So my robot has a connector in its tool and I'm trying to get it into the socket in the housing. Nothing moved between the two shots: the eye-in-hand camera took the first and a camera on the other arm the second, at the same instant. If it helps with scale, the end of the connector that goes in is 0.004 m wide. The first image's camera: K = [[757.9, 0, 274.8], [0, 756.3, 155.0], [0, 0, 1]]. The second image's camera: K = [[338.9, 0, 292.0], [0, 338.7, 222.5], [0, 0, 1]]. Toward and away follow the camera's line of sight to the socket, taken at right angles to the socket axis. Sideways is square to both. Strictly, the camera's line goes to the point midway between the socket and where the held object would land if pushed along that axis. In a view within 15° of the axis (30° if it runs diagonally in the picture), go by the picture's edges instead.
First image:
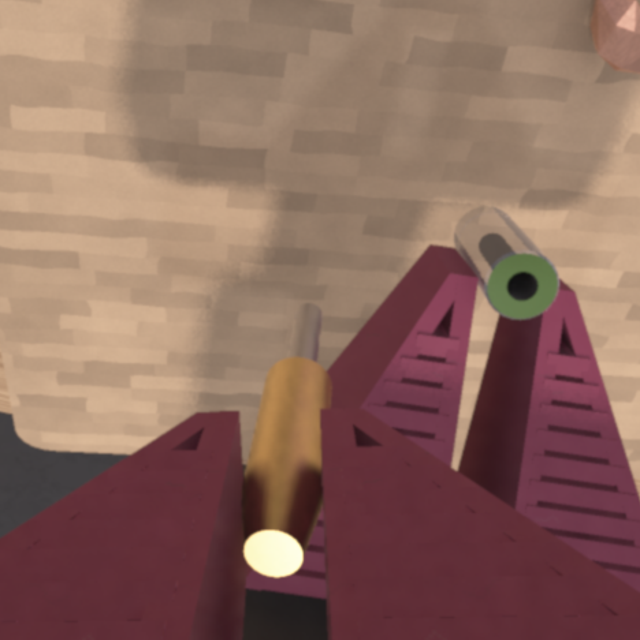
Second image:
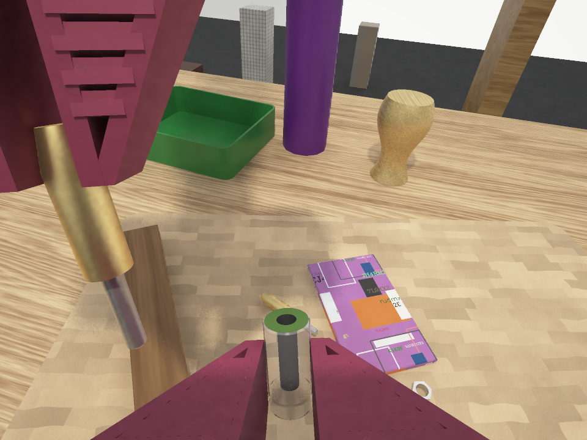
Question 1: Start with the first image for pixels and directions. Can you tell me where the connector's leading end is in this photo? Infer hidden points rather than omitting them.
(309, 312)

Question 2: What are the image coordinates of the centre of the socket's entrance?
(522, 286)

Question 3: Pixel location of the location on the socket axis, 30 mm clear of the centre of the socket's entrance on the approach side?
(601, 391)

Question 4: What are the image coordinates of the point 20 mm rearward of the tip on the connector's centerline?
(297, 395)

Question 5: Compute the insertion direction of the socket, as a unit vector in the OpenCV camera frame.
[0.03, -0.22, 0.98]

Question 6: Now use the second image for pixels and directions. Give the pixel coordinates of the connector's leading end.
(137, 344)

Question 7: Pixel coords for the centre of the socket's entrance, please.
(286, 319)

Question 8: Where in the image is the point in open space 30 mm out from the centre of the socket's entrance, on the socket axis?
(279, 191)

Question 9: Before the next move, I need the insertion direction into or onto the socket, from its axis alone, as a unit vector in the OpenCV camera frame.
[0.04, 0.96, 0.28]

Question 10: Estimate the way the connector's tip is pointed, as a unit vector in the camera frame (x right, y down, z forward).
[0.11, 0.91, 0.39]

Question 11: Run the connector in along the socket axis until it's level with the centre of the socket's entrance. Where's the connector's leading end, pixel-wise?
(138, 347)

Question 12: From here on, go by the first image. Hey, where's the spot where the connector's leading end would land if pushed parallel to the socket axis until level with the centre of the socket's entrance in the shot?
(309, 310)

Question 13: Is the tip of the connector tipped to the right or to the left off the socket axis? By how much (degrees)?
7° right

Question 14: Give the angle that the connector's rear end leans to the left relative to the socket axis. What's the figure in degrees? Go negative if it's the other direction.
7

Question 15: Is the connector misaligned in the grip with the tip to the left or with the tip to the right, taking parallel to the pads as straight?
right

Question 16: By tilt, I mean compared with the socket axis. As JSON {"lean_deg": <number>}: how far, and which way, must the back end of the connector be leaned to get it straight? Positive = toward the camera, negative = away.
{"lean_deg": 4}

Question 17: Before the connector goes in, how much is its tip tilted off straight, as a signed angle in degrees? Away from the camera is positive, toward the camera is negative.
-4°

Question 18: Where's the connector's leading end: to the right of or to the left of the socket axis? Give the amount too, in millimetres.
30.9 mm left

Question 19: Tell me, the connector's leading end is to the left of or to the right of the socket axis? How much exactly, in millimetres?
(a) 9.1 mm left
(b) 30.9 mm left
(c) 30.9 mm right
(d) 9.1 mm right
b
